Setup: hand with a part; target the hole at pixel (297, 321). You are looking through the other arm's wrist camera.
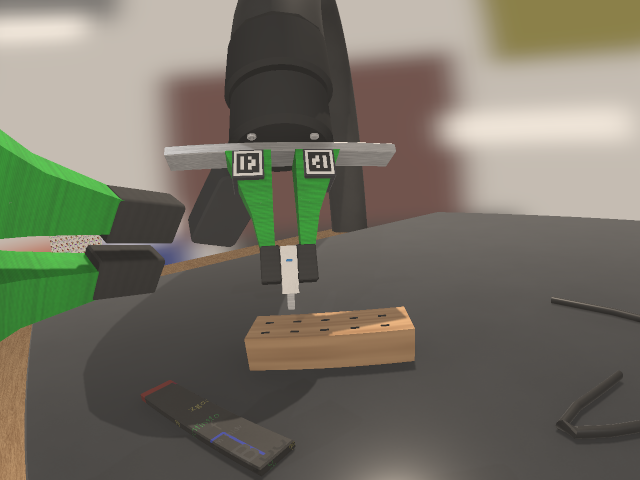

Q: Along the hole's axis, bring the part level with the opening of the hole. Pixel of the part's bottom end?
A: (293, 325)
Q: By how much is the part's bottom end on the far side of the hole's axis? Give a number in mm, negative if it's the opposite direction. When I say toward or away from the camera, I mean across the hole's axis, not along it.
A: -5.2
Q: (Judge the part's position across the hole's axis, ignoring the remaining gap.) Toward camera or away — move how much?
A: 5.2 mm away from the camera.
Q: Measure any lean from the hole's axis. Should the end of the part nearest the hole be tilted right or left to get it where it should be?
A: right
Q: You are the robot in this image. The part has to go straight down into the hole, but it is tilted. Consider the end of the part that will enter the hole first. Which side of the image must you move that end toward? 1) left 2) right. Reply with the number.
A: 2
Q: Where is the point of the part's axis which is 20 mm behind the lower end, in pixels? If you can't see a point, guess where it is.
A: (289, 270)
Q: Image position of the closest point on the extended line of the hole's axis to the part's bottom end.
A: (295, 305)
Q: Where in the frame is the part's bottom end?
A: (291, 309)
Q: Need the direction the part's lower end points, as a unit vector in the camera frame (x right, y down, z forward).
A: [0.06, 1.00, -0.02]
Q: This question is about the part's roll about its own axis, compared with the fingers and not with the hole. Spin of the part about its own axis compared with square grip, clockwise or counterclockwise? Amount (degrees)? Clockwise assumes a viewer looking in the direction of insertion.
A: Hard to tell from this view: probably between 37 deg clockwise and 28 deg counterclockwise. A closer look or another angle would help.
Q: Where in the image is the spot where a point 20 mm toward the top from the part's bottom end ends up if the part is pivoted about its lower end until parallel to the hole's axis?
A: (287, 271)
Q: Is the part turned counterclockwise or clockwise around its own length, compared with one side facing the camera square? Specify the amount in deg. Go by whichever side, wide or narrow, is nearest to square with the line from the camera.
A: Can't tell exactly from this view: somewhere between 8 deg clockwise and 57 deg counterclockwise. I'd look again from closer, or from another side.
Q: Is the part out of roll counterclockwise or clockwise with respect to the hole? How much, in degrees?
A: Hard to tell from this view: somewhere between 16 deg clockwise and 49 deg counterclockwise. A closer look or another angle would help.
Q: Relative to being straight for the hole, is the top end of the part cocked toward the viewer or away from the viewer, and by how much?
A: Away from the viewer, 11°
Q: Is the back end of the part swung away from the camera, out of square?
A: Yes
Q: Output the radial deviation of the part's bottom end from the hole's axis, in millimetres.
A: 5.7
